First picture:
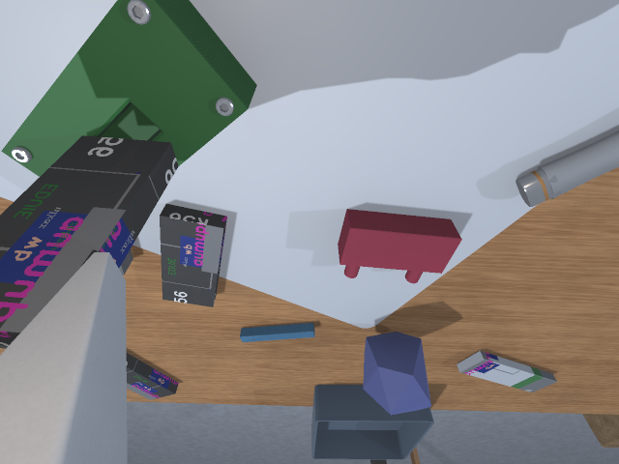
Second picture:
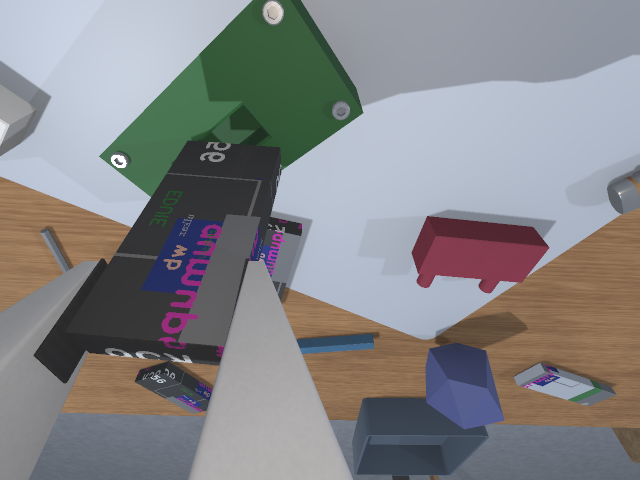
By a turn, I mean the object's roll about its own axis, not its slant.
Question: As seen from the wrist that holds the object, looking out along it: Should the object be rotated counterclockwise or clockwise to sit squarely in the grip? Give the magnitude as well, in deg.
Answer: 2° counterclockwise
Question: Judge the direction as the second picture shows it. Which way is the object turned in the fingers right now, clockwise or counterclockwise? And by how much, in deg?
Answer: 2° clockwise
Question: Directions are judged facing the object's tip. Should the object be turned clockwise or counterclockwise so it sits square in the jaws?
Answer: Clockwise
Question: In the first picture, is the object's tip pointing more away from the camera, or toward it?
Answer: Away
